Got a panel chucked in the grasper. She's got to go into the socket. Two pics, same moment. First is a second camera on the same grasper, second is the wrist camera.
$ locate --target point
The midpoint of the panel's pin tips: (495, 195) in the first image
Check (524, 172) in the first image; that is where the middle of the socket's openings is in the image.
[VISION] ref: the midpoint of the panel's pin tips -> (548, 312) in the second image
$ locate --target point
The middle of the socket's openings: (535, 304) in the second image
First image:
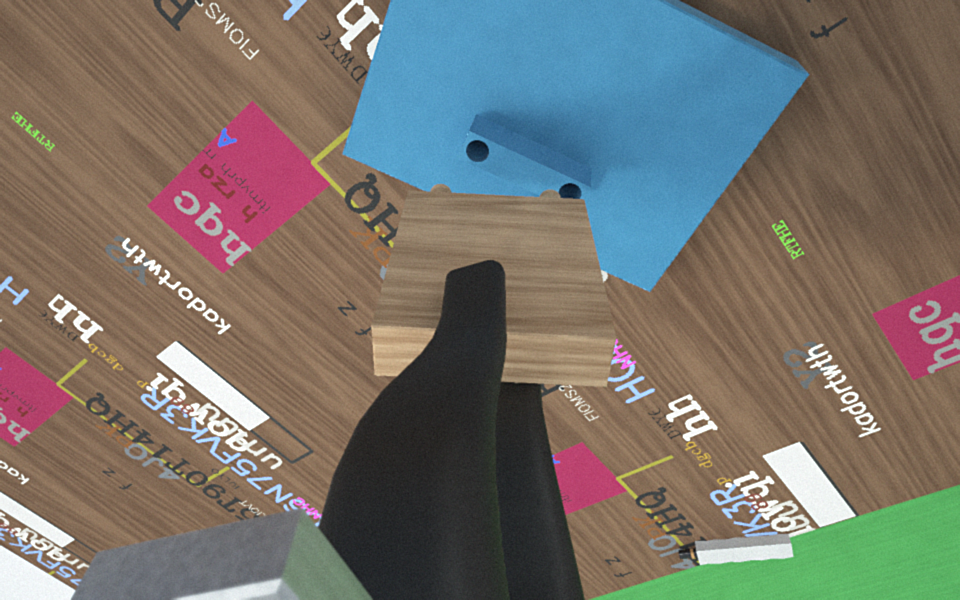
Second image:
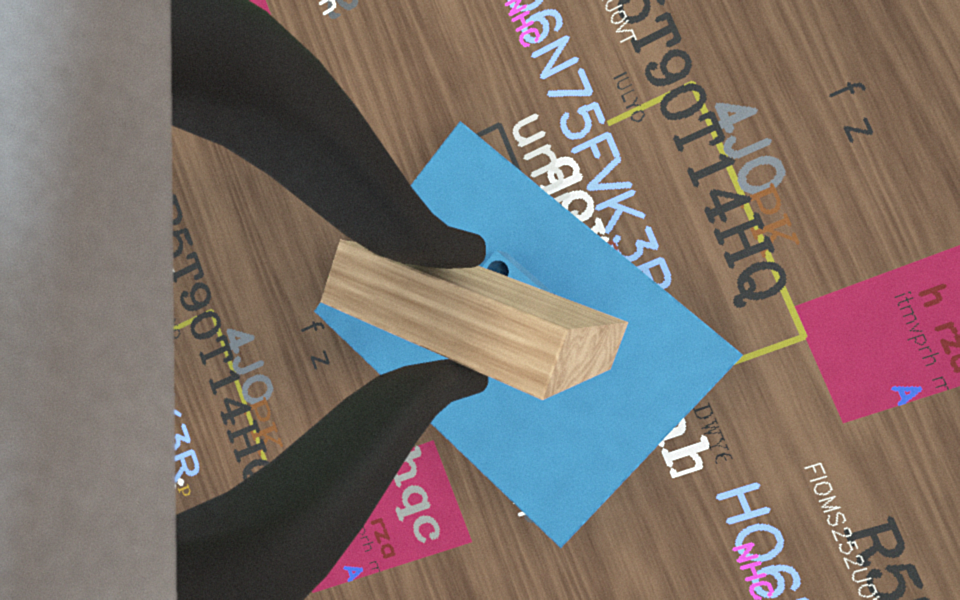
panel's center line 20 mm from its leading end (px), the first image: (494, 224)
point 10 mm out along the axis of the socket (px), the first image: (521, 184)
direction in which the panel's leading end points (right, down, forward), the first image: [0.03, -0.57, 0.82]
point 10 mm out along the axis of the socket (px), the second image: (529, 305)
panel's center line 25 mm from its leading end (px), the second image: (523, 312)
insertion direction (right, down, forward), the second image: [0.27, -0.01, 0.96]
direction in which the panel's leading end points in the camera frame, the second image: [0.37, 0.01, 0.93]
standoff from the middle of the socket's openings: 18.6 mm
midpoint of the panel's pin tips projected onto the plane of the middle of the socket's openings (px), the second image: (557, 310)
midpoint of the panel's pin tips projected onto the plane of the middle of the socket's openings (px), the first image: (501, 172)
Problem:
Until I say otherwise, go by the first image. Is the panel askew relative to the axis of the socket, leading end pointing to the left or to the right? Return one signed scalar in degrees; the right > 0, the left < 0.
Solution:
-6
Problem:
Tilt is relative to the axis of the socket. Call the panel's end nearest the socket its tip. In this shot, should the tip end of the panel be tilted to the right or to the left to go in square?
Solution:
It should be tilted to the right.
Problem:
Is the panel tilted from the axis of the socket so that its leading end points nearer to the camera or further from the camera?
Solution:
further
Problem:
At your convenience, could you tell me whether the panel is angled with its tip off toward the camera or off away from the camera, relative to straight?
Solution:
Away
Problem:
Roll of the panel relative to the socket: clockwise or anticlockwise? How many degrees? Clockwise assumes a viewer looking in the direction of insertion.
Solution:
21° anticlockwise
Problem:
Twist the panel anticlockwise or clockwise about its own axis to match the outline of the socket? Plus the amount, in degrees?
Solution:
21° clockwise
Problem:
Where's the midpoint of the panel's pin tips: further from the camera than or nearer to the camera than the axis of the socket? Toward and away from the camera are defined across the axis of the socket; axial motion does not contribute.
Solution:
further
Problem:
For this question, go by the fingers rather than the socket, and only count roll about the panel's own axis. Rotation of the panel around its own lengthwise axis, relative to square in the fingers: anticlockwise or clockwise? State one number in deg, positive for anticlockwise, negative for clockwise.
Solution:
-22
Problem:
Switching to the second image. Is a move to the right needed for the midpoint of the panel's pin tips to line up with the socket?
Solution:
no
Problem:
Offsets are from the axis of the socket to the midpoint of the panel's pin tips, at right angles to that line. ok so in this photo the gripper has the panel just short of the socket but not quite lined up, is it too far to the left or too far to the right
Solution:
too far to the right
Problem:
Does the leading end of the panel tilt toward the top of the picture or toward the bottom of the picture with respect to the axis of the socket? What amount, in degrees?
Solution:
1° down
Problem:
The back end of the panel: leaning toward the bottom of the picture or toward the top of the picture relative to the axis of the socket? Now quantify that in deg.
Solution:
1° up
